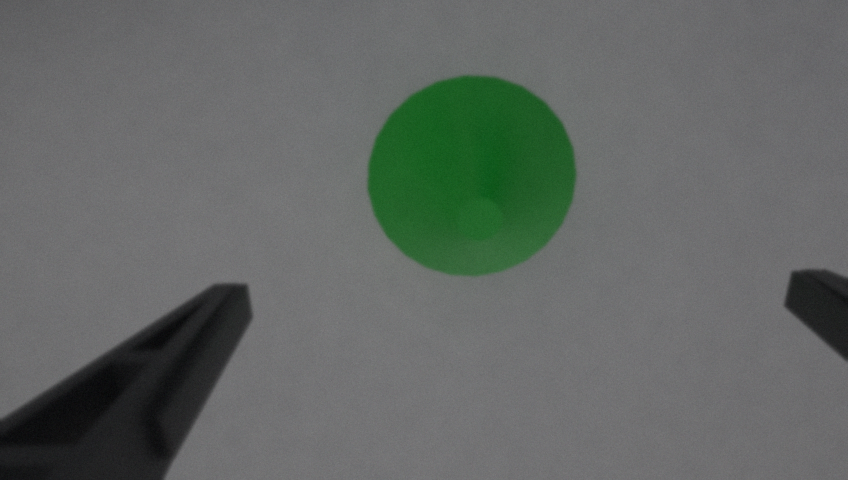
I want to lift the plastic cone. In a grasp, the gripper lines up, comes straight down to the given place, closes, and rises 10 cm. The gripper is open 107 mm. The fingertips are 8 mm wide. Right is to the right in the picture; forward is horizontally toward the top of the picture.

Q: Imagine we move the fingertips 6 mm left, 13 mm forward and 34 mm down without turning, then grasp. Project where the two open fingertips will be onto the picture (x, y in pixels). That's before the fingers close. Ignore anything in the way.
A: (259, 189) and (696, 177)

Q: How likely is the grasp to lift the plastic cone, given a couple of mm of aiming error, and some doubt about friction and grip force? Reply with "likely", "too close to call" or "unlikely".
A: unlikely
